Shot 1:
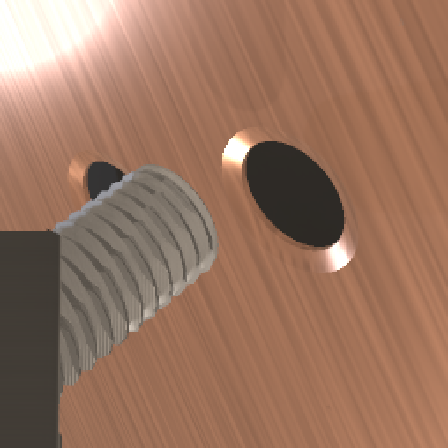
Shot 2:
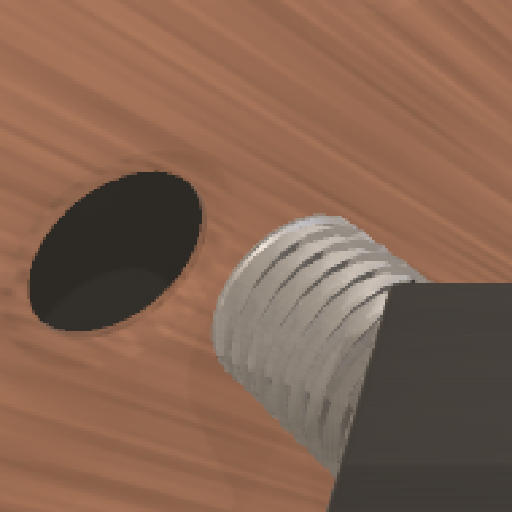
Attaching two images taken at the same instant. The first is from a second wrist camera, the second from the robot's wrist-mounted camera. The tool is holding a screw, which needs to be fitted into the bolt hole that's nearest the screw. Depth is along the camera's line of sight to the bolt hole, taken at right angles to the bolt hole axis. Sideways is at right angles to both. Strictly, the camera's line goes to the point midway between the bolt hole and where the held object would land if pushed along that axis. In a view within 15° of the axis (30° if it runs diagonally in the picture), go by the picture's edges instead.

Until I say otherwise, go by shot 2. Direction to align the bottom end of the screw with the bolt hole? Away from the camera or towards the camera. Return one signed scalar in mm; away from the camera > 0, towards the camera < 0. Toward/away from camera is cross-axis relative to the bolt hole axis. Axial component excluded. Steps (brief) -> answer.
Shot 2: tip at (289, 294), bolt hole at (127, 260)
Shot 1: tip at (175, 214), bolt hole at (286, 199)
Let g be the gap along the axis, d the offset away from shot 2's camera, and s the offset to the right in shot 2
s ≈ 5.6 mm
In shot 2 it looks 8.8 mm out along the axis: 0.68 g + 0.74 d - 0.03 s = 8.8
In shot 1 it looks 9.4 mm out along the axis: 0.75 g - 0.42 d + 0.51 s = 9.4
Solving: g = 10.2 mm, d = 2.7 mm
So: -2.7
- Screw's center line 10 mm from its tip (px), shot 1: (103, 270)
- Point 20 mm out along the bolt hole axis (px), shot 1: (158, 310)
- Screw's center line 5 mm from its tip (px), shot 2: (332, 330)
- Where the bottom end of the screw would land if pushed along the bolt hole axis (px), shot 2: (213, 220)
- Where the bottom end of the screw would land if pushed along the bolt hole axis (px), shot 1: (236, 166)
